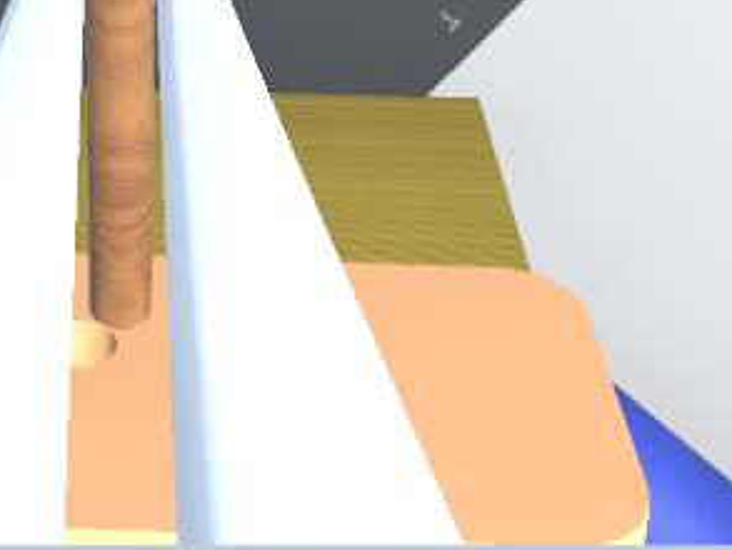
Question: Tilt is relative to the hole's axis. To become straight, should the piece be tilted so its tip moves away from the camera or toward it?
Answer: It should be tilted so its tip moves toward the camera.
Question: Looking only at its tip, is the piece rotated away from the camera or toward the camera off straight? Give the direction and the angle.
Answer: Away from the camera, 3°
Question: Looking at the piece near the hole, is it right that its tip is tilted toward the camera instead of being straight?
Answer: No
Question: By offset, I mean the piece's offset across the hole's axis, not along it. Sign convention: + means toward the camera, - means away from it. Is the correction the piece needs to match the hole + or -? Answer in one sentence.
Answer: The correction is -.
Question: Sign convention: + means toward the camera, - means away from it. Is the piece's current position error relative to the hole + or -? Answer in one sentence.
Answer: The error is +.
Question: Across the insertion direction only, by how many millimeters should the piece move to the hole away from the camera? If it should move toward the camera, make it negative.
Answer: +7 mm
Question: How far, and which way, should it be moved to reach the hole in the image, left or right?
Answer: 4 mm left
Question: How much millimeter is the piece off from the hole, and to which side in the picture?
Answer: 4 mm to the right
